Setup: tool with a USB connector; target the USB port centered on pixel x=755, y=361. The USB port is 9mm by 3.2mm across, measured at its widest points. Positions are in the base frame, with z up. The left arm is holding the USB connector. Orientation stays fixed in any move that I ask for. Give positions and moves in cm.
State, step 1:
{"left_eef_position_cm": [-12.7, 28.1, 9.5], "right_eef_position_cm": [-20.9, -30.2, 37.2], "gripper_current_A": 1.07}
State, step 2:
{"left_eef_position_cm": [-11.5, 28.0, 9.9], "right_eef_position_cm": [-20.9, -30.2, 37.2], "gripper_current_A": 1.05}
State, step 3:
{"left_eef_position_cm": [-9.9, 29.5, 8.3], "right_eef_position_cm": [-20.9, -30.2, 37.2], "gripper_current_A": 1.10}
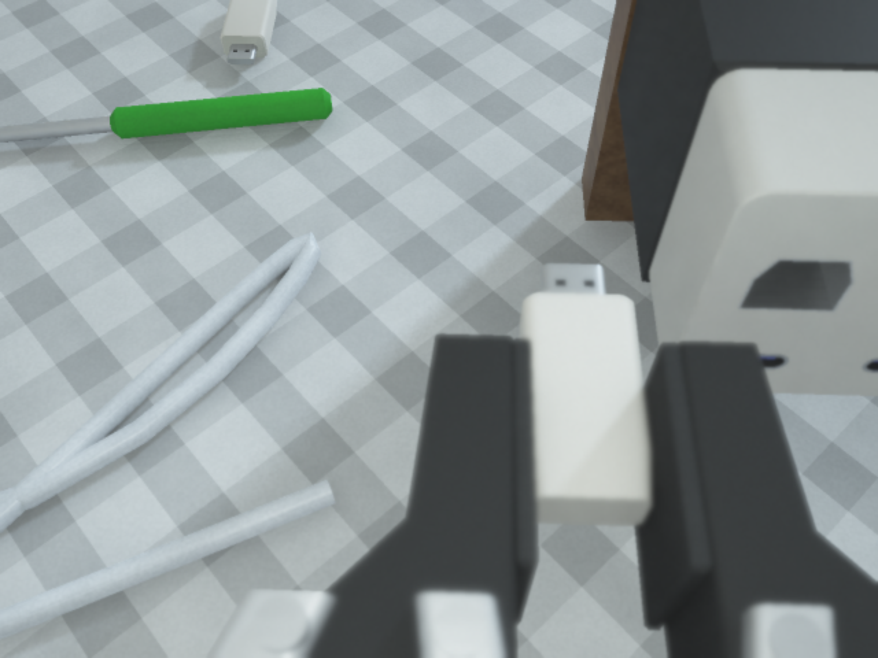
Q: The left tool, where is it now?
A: [-9.9, 29.5, 8.3]

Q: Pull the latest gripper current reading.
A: 1.10 A
